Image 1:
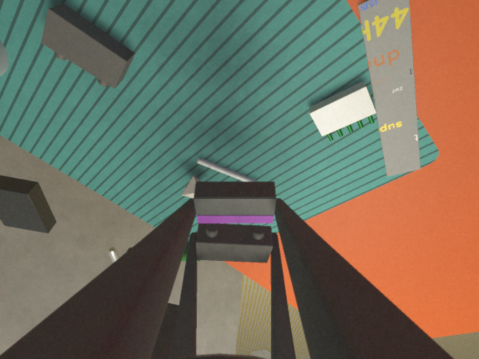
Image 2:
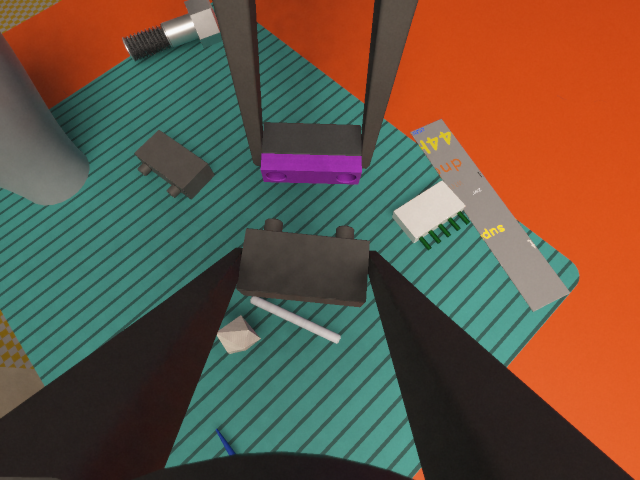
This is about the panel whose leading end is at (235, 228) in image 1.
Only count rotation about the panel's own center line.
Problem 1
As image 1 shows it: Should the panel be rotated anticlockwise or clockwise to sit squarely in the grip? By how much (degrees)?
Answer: 0°

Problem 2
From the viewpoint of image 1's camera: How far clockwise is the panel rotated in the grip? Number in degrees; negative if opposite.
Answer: 0

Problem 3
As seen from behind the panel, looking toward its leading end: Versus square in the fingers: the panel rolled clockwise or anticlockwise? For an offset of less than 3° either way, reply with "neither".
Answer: neither
